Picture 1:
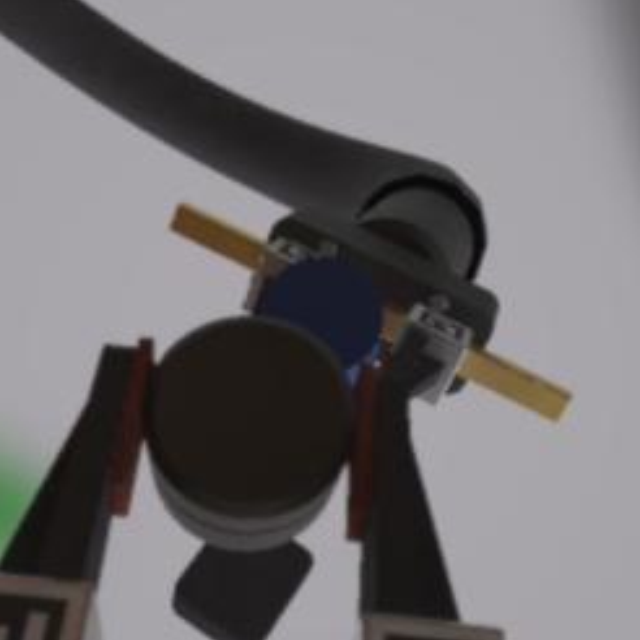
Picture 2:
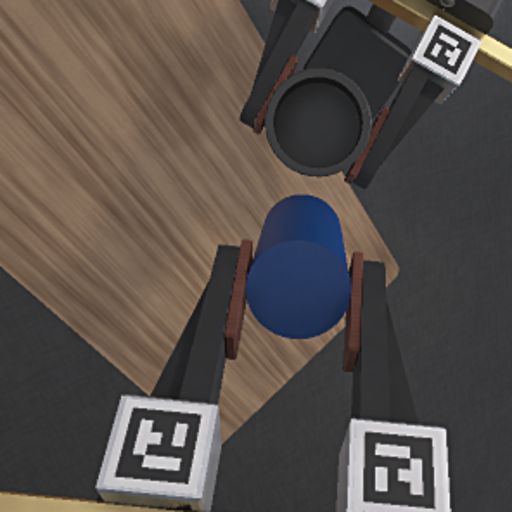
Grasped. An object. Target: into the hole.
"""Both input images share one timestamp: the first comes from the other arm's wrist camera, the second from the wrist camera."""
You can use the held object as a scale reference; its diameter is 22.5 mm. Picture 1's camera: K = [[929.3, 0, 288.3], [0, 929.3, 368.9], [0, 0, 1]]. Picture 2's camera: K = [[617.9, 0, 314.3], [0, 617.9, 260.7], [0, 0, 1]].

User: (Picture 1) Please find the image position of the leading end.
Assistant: (321, 315)
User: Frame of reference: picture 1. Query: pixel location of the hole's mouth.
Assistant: (245, 457)
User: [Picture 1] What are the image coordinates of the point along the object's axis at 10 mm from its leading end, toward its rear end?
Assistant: (320, 330)
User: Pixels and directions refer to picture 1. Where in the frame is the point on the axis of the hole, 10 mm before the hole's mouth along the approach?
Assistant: (243, 474)
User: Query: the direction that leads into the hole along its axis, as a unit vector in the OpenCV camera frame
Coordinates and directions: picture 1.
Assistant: [0.08, -0.38, -0.92]
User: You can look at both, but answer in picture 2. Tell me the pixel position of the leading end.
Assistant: (302, 232)
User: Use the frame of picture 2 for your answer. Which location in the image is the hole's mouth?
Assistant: (318, 123)
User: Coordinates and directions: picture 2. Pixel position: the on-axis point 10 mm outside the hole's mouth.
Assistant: (318, 119)
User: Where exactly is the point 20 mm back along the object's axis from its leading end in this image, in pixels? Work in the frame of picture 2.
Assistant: (300, 253)
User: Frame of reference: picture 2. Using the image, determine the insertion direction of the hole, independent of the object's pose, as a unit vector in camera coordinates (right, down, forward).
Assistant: [-0.01, -0.14, 0.99]
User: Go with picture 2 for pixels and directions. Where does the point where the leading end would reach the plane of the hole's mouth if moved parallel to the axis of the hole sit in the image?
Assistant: (302, 231)
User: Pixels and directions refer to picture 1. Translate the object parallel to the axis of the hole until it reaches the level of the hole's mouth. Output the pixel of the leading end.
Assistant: (324, 304)
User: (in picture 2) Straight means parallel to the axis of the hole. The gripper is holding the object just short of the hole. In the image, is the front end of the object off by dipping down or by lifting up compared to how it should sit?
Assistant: up
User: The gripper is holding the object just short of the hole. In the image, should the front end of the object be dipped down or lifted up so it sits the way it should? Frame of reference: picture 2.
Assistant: down
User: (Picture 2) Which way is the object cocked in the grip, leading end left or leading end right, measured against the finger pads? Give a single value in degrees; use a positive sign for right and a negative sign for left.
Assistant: -0.9
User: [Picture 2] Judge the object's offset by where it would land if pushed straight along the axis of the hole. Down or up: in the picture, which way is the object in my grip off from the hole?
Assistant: down
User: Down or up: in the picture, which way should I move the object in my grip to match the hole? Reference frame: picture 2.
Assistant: up
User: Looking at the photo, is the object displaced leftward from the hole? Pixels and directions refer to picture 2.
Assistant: Yes
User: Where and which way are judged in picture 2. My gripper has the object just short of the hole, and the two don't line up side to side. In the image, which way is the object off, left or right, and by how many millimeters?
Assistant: Left, 4.6 mm
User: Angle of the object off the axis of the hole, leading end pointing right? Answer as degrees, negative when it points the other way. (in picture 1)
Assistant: -3.7
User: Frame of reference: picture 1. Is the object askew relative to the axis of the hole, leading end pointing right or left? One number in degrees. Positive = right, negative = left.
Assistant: -3.7
